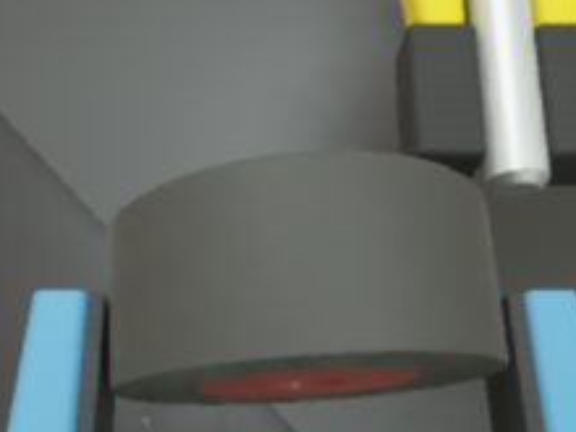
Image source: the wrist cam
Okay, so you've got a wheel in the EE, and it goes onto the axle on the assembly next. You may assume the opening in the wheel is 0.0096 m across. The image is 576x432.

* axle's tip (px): (518, 190)
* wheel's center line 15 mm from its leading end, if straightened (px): (296, 339)
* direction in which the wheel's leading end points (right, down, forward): [-0.06, -0.97, 0.22]
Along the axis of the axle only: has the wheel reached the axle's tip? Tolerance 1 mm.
no
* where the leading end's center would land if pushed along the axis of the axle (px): (293, 184)
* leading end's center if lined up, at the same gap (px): (522, 233)
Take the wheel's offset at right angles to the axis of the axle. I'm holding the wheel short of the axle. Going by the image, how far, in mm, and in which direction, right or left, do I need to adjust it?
29 mm, right
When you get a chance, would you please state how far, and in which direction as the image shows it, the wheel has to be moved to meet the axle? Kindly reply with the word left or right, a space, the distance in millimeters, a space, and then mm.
right 29 mm
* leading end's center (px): (294, 227)
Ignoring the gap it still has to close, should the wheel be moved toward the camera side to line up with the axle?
No
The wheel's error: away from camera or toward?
Toward the camera.
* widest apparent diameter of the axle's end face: 44 px
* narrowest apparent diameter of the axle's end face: 16 px
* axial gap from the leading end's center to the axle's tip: 6 mm
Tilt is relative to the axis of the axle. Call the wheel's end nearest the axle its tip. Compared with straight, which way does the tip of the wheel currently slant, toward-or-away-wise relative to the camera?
Toward the camera
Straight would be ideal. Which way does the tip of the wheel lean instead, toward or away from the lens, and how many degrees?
Toward the lens, 3°
